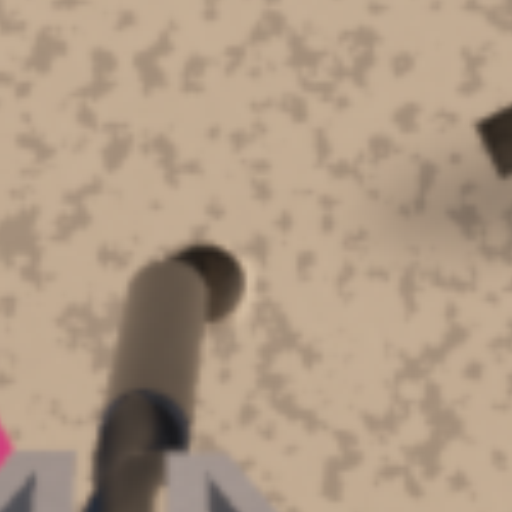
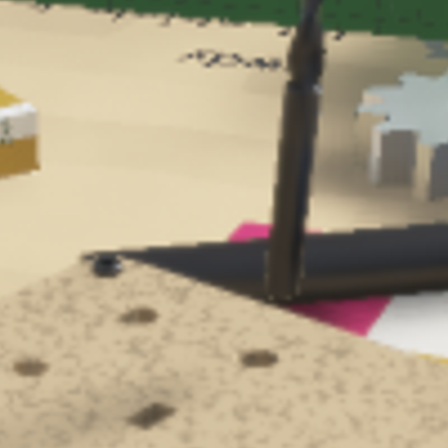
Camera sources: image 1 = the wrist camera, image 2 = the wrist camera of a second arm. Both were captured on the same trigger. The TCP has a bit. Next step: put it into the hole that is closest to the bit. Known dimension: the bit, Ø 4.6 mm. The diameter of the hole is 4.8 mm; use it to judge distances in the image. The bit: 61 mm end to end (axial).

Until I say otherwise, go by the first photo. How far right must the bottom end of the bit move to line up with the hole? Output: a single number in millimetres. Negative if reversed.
2.1
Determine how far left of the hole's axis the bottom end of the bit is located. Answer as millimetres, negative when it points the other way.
2.1
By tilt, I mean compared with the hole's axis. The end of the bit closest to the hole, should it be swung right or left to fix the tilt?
It should be swung left.
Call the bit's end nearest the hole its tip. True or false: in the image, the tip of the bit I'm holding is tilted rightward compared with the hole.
True
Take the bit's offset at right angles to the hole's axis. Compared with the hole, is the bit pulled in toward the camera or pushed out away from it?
Pulled in
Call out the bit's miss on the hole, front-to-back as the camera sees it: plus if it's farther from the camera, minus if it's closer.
-2.1 mm
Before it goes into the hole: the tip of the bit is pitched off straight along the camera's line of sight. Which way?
Away from the lens
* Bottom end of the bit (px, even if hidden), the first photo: (167, 297)
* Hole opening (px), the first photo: (204, 286)
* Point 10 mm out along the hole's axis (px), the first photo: (204, 336)
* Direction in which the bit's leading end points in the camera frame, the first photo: [-0.03, -0.27, 0.96]
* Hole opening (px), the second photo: (256, 358)
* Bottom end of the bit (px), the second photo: (281, 294)
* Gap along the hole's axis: 9.6 mm
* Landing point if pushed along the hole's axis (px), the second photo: (277, 361)
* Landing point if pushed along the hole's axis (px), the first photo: (167, 250)
